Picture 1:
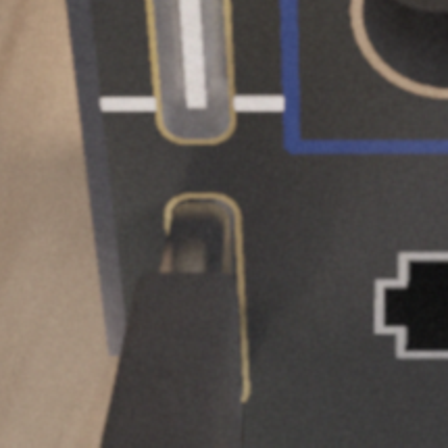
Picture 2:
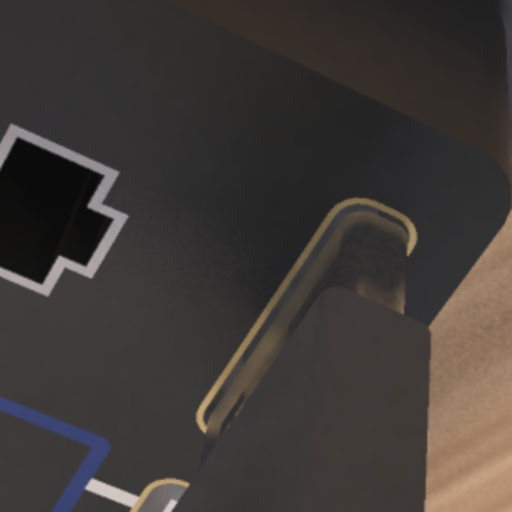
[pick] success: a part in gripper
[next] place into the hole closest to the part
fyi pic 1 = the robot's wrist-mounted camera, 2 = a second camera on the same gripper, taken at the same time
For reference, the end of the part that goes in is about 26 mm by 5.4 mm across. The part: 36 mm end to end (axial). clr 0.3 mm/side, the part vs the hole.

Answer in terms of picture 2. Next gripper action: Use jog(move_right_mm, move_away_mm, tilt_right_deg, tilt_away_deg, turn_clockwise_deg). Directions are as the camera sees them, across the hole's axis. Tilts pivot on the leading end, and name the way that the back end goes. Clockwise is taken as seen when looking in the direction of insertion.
jog(-0.2, -0.1, 0, 0, 0)
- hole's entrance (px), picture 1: (208, 306)
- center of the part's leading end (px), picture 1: (206, 308)
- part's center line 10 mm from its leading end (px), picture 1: (195, 389)
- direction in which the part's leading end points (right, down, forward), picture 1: [-0.01, -0.44, 0.90]
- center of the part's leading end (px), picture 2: (305, 332)
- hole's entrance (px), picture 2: (302, 330)
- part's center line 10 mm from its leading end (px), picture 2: (290, 433)
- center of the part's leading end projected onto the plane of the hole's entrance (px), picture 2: (305, 331)
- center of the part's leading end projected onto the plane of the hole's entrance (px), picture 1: (206, 306)
